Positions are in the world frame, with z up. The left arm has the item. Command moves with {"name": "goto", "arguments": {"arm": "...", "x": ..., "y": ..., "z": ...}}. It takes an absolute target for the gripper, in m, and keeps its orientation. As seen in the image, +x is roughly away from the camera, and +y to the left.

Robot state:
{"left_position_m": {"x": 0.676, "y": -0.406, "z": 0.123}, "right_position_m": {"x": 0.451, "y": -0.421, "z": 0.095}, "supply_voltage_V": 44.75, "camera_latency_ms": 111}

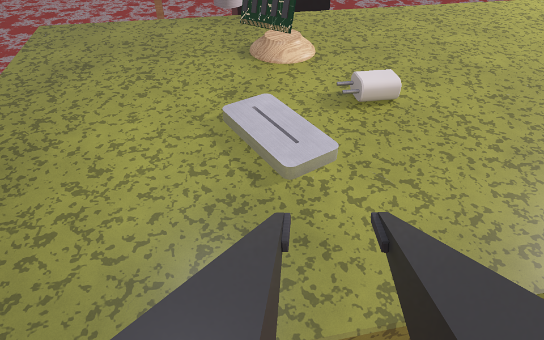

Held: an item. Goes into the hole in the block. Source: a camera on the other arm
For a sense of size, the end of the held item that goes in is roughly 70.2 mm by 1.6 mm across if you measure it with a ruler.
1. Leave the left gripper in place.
{"name": "goto", "arguments": {"arm": "left", "x": 0.676, "y": -0.406, "z": 0.123}}

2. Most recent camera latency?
111 ms
